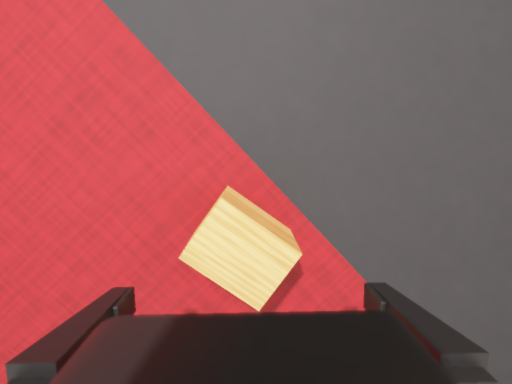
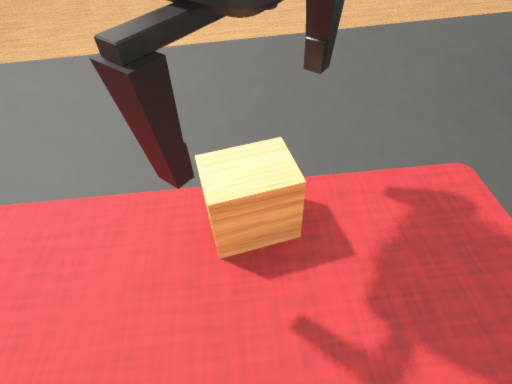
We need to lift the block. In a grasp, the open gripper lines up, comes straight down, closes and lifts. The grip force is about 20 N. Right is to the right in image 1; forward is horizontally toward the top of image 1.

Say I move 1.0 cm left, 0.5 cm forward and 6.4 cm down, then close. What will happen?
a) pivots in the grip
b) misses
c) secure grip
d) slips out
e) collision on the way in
c

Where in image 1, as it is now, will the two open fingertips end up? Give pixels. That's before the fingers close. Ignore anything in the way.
[157, 238] and [309, 236]

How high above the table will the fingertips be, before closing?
1.5 cm

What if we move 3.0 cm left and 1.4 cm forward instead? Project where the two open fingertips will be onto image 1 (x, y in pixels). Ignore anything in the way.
[54, 265] and [289, 261]

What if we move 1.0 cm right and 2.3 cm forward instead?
[157, 241] and [391, 238]

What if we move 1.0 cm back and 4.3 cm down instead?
[165, 278] and [333, 275]

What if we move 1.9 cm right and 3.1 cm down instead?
[196, 268] and [378, 264]

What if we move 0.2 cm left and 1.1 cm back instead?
[132, 323] and [357, 319]

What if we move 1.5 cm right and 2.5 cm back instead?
[176, 356] and [396, 351]

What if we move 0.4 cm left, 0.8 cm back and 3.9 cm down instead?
[154, 277] and [327, 274]

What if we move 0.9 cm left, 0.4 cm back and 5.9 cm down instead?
[155, 256] and [311, 254]
